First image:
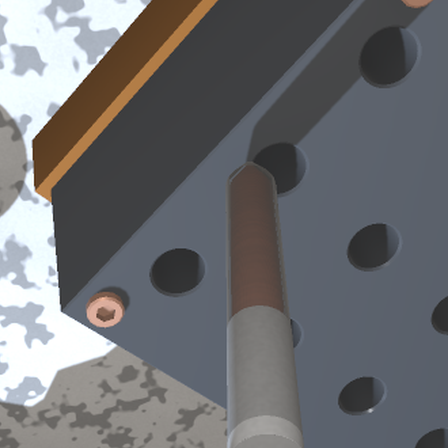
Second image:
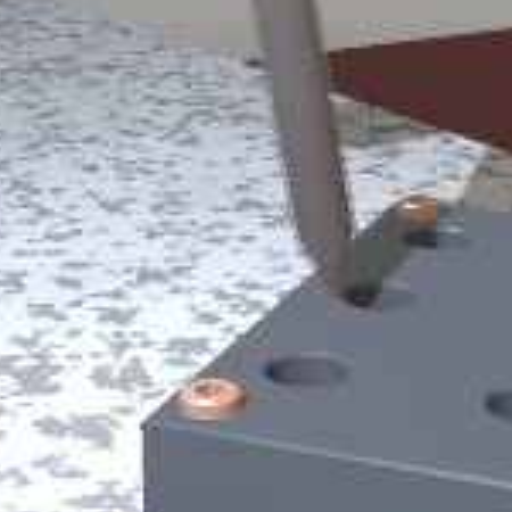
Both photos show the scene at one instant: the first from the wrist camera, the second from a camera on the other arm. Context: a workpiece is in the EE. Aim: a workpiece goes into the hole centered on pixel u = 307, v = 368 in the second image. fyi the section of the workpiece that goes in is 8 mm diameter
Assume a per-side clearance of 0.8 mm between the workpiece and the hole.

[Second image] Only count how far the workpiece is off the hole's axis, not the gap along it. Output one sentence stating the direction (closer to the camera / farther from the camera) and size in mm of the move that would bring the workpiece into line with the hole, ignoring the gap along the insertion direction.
Move it 23.3 mm closer to the camera.
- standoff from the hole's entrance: 0.9 mm
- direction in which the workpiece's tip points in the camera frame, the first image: [0.00, -0.56, 0.83]
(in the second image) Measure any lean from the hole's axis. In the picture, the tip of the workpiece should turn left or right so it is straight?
left
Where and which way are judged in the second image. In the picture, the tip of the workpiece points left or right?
right
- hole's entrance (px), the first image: (179, 272)
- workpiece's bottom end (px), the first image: (249, 166)
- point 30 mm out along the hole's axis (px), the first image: (209, 382)
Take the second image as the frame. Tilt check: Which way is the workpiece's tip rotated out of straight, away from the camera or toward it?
The tip is rotated 4° away from the camera.
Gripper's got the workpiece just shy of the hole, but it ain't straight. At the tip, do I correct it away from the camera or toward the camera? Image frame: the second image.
Toward
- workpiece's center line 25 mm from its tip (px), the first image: (254, 247)
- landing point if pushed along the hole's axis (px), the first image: (248, 164)
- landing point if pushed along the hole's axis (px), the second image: (336, 296)
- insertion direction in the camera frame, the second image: [0.00, 0.95, 0.31]
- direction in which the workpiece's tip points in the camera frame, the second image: [0.18, 0.91, 0.36]
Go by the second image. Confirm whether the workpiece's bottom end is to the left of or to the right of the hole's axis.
right
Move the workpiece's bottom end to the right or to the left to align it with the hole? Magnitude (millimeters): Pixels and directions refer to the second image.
3.3 mm left
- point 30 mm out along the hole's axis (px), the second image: (308, 107)
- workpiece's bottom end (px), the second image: (336, 290)
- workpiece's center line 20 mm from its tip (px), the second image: (308, 141)
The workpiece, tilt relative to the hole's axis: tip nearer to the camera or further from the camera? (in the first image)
further
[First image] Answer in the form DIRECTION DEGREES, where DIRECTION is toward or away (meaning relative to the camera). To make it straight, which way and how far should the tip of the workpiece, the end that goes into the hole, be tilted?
toward 3
